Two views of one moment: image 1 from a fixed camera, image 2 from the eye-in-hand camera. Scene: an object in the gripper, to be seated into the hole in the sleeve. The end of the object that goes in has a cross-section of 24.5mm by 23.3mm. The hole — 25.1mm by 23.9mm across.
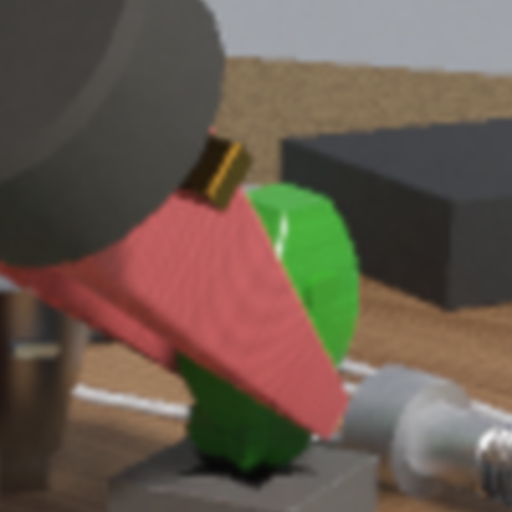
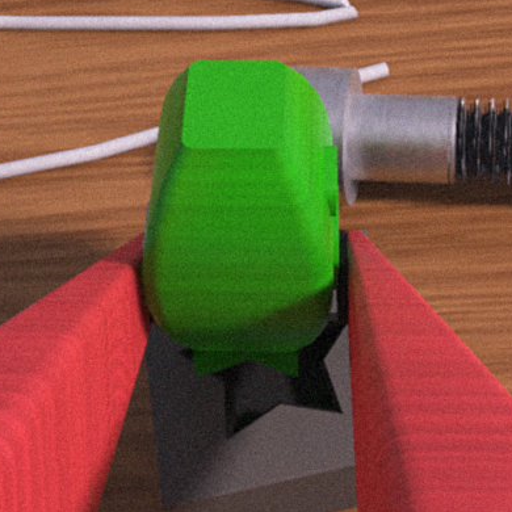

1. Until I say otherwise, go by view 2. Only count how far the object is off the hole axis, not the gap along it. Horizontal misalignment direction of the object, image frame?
left
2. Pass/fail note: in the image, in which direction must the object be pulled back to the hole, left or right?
Right
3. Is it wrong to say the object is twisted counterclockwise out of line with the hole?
Yes
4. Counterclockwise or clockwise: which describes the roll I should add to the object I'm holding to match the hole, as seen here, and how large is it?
Counterclockwise, 11.2°.
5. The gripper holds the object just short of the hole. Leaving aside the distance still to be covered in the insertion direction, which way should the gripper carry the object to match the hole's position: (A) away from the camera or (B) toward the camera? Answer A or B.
B
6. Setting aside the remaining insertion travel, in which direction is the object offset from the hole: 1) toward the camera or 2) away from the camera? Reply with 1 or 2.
2
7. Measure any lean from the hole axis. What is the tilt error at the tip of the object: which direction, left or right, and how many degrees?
Left, 6.9°
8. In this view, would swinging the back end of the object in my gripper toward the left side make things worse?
No
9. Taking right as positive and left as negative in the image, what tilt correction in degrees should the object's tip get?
6.9°
